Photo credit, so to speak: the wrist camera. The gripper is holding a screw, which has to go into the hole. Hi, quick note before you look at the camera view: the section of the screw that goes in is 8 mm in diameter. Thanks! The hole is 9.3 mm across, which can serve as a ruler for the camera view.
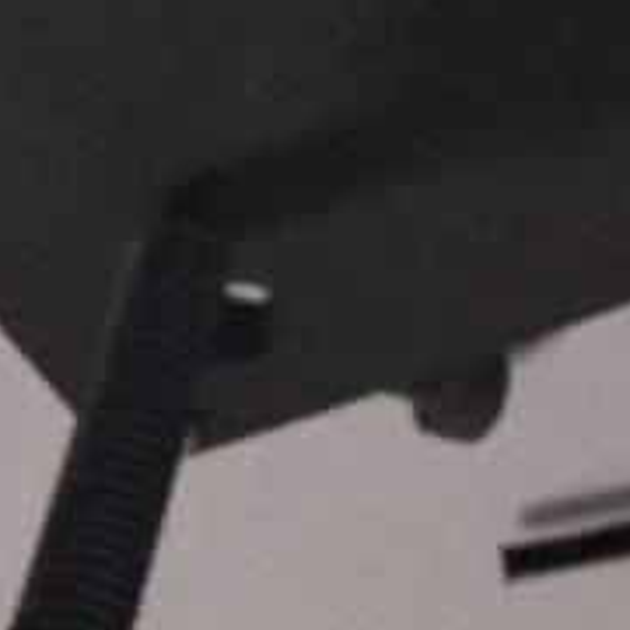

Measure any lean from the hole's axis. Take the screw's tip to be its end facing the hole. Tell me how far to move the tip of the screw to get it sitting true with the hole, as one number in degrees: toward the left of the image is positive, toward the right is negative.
14°

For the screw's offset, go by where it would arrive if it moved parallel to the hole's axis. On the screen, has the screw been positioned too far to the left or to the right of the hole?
It has been positioned too far to the left.

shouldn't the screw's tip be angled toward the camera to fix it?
no

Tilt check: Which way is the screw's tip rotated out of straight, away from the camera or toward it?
The tip is rotated 6° toward the camera.

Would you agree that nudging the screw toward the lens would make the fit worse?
Yes

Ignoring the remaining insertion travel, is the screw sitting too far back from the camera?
No.

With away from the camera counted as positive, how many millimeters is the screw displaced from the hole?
-11.4 mm
